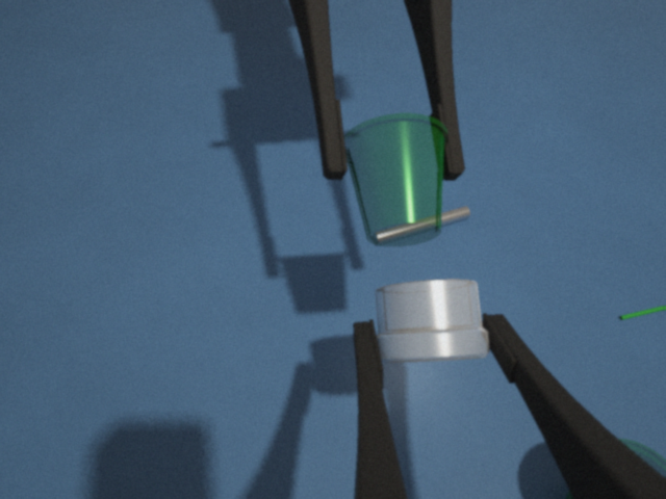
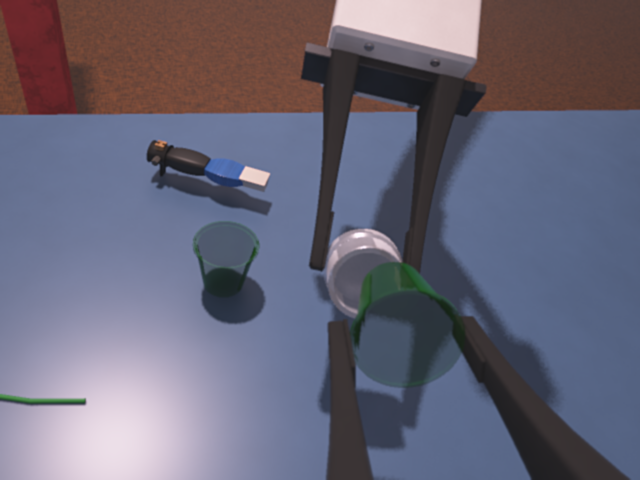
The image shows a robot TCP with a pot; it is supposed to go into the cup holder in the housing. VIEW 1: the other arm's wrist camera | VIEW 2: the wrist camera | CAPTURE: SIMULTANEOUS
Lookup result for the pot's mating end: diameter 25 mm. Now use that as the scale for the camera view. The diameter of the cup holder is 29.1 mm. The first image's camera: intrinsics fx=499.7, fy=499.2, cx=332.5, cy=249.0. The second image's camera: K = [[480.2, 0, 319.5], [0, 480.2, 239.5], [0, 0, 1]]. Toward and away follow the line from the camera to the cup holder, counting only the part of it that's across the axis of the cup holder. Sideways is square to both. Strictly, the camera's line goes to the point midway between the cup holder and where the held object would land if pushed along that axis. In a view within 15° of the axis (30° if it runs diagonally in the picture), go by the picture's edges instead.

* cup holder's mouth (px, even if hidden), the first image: (425,286)
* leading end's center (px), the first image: (403,235)
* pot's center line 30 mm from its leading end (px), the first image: (394,156)
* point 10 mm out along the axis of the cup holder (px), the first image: (422,258)
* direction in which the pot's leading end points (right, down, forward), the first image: [0.06, 0.95, -0.30]
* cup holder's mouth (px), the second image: (367,284)
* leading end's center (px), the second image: (392,290)
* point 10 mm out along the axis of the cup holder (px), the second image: (370,293)
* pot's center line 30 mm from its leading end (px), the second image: (404,332)
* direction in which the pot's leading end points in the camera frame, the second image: [0.00, -0.38, 0.92]
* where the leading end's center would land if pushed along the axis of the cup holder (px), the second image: (385,274)
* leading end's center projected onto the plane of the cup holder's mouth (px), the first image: (408,285)
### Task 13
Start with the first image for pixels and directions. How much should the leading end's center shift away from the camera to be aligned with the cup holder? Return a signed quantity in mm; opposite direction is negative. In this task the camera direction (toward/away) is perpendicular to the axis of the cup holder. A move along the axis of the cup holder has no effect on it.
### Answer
7.1
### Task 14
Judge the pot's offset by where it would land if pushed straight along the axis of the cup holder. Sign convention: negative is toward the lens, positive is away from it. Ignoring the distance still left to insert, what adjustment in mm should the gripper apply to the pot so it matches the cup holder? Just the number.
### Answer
7.1
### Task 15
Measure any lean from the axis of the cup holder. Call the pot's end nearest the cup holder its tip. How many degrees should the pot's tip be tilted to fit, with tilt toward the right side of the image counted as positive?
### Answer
-1.5°
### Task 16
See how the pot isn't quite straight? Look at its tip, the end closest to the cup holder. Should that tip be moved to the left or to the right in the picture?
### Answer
Left
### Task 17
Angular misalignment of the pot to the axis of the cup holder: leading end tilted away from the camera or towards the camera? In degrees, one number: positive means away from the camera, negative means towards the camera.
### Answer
-5.9
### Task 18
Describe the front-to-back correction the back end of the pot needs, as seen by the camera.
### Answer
Leaning toward the camera
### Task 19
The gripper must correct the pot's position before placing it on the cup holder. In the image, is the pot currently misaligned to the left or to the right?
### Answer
To the left
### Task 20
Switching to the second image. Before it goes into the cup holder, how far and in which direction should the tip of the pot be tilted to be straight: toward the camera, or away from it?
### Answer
5.3° away from the camera
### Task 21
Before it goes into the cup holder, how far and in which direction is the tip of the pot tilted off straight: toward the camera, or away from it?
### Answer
5.3° toward the camera
